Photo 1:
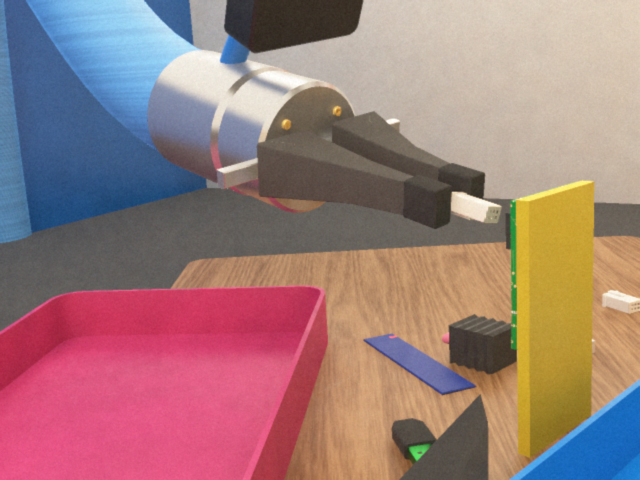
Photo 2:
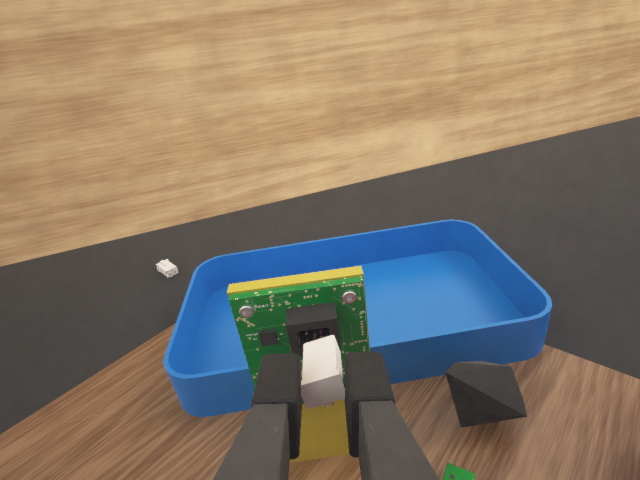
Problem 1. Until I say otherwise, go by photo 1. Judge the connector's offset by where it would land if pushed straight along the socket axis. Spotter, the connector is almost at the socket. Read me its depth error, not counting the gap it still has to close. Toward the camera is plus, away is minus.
+3.8 mm
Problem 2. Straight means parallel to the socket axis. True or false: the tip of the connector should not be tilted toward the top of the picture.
False
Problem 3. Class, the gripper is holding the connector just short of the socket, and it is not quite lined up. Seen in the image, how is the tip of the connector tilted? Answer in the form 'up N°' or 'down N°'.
down 11.0°
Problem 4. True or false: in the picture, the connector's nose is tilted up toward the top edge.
False
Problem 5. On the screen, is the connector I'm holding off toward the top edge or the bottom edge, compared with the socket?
top
